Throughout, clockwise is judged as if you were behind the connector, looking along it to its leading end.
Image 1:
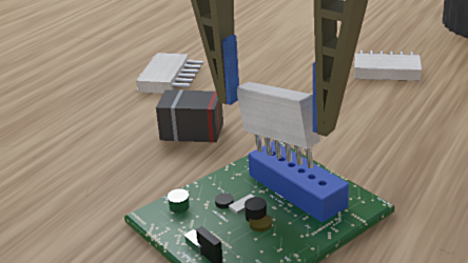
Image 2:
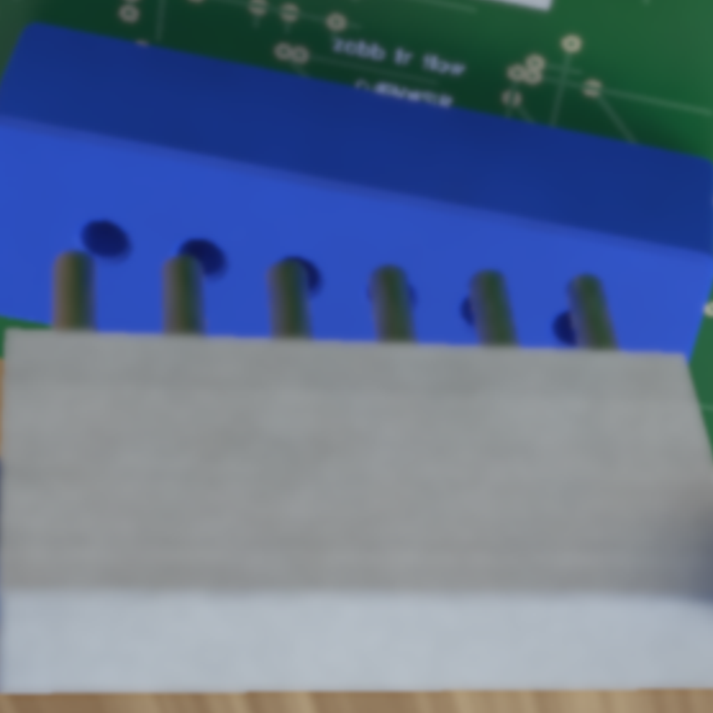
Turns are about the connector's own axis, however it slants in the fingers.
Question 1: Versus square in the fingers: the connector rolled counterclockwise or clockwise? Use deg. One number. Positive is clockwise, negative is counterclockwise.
12.5
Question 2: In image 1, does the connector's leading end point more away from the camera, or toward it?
away
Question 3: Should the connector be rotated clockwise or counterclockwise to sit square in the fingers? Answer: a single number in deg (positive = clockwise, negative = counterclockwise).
-12.5
